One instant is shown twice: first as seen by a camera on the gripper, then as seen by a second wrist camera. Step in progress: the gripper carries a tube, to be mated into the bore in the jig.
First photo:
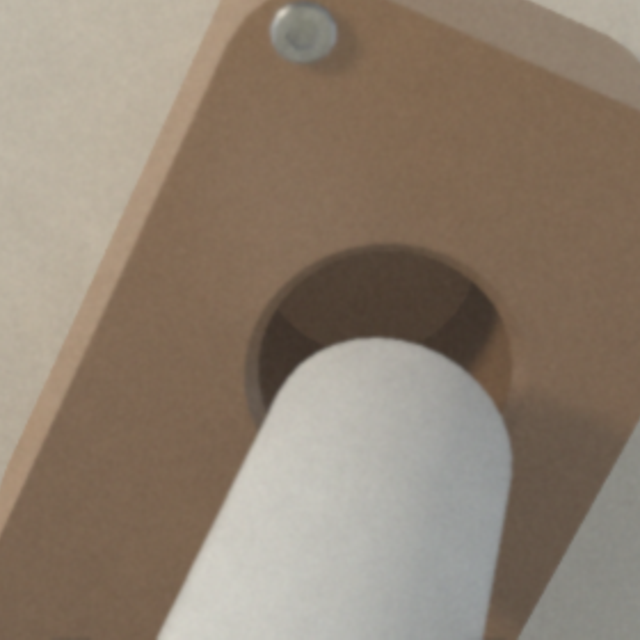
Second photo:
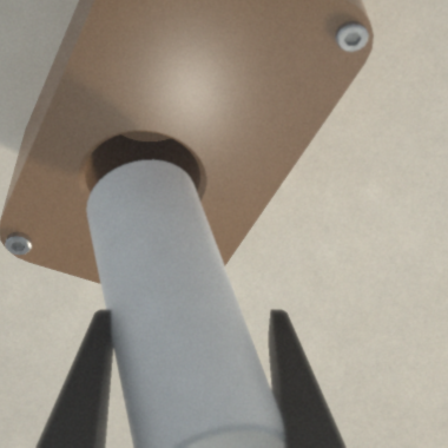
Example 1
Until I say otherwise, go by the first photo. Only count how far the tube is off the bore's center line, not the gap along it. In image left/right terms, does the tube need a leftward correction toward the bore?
No
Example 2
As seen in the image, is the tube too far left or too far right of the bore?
Too far left
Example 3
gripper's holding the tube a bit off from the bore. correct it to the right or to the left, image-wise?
to the right
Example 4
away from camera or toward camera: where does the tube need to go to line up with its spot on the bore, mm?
toward camera, 2.2 mm
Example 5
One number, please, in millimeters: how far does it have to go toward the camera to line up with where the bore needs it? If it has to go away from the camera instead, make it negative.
+2.2 mm
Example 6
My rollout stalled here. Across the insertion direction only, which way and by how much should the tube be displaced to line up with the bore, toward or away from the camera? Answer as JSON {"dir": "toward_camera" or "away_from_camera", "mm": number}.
{"dir": "toward_camera", "mm": 2.2}
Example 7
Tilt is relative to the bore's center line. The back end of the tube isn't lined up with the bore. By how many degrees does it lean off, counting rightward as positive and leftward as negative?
-14°
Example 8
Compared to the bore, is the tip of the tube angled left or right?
Right.
